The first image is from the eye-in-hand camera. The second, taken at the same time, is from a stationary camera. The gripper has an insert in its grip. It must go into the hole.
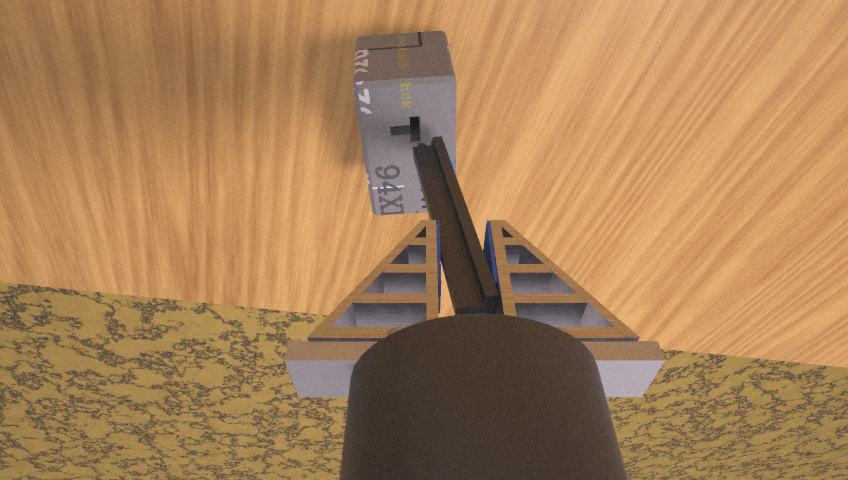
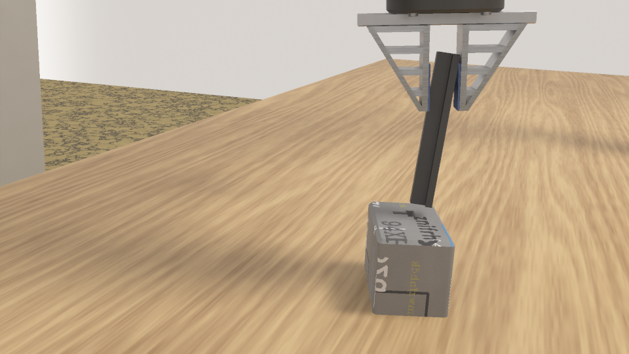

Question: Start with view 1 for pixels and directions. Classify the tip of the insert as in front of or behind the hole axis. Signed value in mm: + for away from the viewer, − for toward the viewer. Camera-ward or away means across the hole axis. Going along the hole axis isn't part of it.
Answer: +5

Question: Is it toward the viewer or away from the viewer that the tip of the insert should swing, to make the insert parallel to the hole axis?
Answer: toward

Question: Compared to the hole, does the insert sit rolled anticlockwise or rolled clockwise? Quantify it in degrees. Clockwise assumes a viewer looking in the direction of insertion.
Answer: clockwise, 2.3°

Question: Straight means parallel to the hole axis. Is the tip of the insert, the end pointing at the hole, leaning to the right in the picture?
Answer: No

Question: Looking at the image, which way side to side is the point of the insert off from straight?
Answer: Left
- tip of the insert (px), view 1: (427, 149)
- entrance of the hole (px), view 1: (405, 130)
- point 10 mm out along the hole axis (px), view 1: (406, 146)
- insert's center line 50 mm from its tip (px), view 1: (454, 238)
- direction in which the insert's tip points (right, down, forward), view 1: [-0.16, -0.67, 0.73]
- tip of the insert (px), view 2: (420, 204)
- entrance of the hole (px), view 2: (403, 212)
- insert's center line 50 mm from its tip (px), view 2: (437, 109)
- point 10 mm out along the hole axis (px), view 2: (405, 194)
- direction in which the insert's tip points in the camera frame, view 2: [-0.15, 0.97, 0.20]
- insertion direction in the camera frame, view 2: [-0.05, 0.97, 0.25]
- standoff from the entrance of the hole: 7 mm
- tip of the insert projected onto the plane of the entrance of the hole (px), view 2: (419, 216)
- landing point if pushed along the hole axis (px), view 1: (425, 139)
